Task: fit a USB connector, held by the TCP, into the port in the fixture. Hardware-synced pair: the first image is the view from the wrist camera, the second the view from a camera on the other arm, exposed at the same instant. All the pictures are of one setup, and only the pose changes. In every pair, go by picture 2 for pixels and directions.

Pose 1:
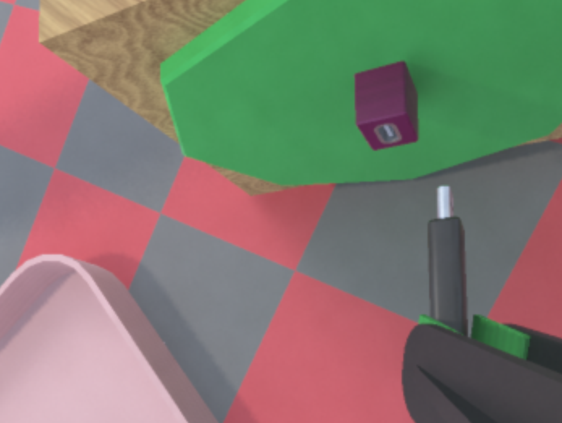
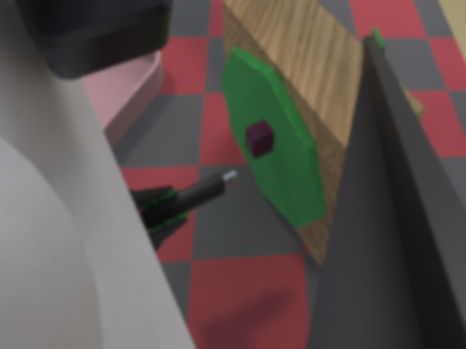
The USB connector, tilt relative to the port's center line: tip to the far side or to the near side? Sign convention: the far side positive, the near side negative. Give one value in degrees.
0

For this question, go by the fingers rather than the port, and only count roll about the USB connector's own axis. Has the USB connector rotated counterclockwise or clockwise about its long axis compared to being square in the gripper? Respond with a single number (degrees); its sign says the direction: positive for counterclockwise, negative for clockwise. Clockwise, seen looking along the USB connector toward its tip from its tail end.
29

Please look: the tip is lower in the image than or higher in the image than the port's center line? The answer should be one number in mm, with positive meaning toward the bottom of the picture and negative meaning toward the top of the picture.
11

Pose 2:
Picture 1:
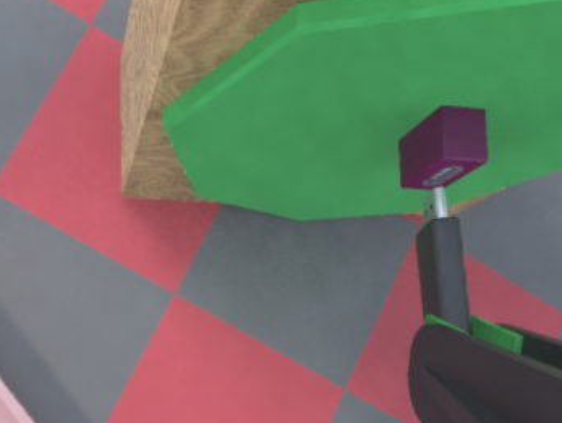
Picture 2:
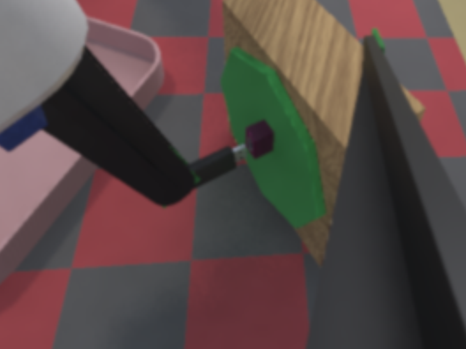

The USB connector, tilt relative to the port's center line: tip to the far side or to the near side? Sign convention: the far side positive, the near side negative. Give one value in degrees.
3

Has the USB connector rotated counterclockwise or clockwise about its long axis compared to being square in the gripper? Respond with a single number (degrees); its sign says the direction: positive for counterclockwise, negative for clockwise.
5

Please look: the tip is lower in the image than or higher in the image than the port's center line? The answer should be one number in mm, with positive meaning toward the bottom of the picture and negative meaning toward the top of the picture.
2

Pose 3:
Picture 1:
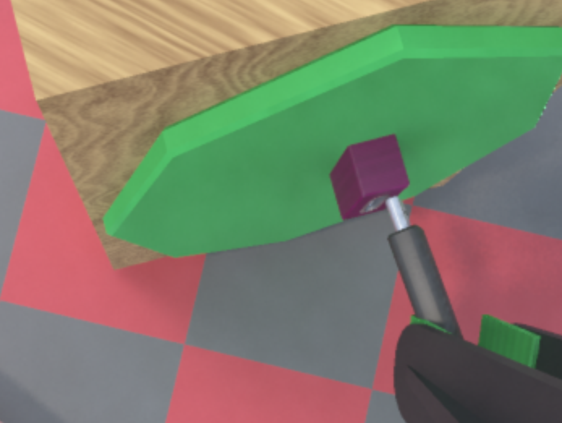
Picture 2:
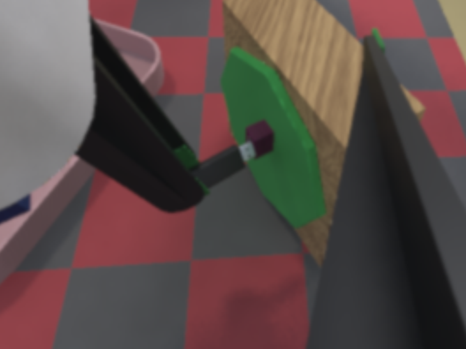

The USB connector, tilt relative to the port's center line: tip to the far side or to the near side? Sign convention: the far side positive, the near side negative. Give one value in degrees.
2

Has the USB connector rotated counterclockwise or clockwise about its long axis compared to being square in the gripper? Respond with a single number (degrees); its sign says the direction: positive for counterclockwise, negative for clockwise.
30

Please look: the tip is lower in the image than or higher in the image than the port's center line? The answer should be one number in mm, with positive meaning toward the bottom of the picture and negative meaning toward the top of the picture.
3
